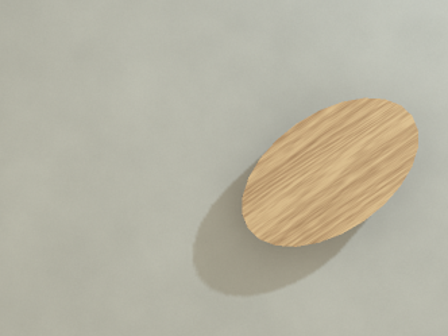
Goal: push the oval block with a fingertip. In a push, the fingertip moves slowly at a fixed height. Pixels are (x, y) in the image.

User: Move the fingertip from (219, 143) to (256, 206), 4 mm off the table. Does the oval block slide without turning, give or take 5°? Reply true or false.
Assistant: false
